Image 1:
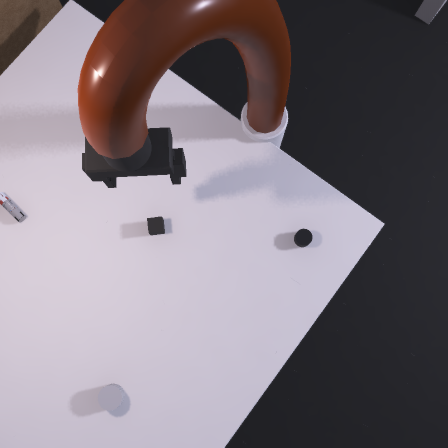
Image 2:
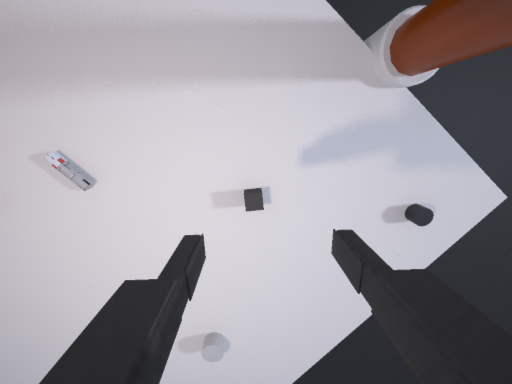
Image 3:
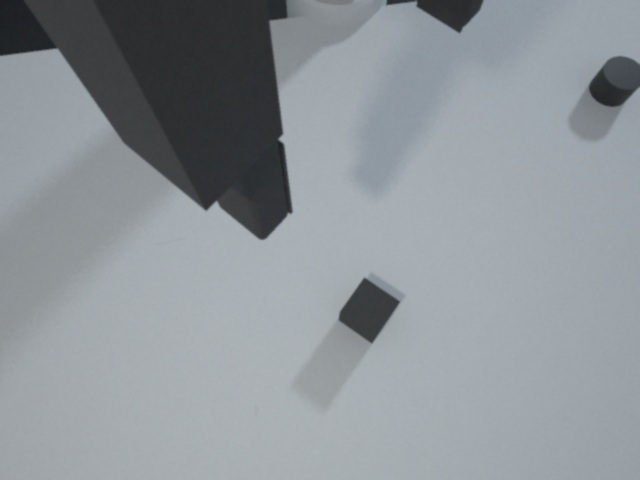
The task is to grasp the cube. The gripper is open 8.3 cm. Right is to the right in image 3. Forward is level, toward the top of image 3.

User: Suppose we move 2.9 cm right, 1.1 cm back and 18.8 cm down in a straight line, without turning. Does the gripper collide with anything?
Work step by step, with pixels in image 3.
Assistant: Path of the gripper's tip: [359, 101] to [383, 288]
Height above the table: 20.3 cm to 1.5 cm
Nothing is in the way.
Answer: No.
